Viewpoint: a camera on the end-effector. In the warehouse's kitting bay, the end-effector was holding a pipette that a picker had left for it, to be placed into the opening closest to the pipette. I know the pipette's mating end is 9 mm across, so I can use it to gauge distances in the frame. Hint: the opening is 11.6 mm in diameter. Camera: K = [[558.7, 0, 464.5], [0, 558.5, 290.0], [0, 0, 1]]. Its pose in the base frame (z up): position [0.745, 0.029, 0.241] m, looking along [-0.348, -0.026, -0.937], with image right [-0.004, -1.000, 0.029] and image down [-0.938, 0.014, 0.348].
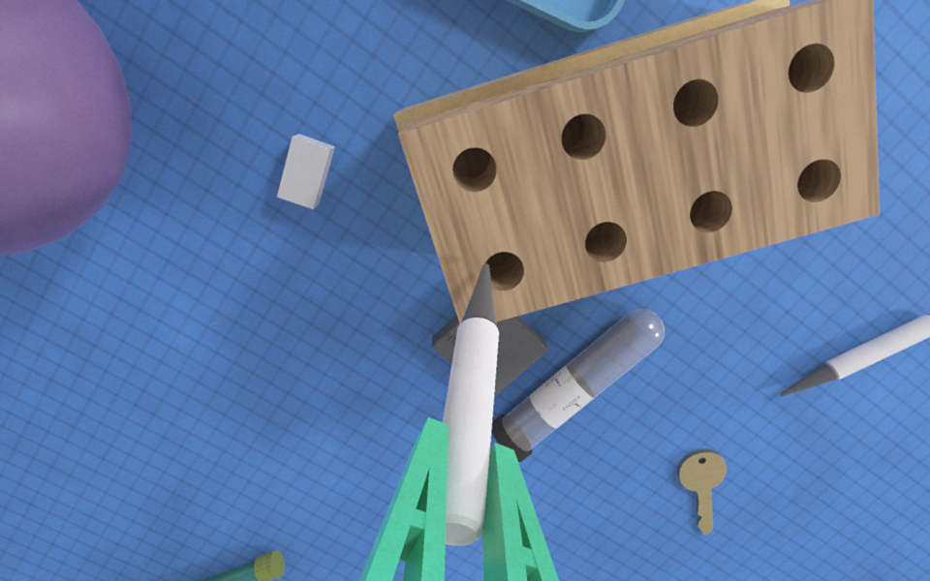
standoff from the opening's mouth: 0.0033 m

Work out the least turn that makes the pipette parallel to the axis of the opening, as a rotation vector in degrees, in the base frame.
[8, 19, 0]
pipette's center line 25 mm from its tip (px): [478, 329]
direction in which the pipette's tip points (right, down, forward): [0.10, -0.64, 0.77]

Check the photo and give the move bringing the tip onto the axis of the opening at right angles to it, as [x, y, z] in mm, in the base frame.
[-2.7, -5.2, 0.0]

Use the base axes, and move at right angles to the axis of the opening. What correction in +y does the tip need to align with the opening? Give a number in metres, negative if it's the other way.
-0.0052
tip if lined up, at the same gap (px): [504, 275]

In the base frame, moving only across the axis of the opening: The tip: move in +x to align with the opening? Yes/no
no

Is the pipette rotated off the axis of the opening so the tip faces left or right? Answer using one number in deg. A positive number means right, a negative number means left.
+12

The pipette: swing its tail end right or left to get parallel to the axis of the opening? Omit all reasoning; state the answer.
right

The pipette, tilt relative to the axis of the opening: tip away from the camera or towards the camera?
towards

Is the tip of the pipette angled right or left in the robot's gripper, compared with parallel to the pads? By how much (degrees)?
1° left
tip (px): [485, 266]
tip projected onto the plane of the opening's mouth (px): [485, 262]
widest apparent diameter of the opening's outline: 41 px
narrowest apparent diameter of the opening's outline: 39 px
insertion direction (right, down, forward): [-0.03, -0.35, 0.94]
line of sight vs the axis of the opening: 19°

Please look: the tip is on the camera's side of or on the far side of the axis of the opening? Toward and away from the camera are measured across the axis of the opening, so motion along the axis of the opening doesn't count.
camera's side

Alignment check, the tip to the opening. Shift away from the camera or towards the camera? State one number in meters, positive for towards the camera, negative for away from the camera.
-0.0039
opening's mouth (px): [503, 271]
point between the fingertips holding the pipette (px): [465, 445]
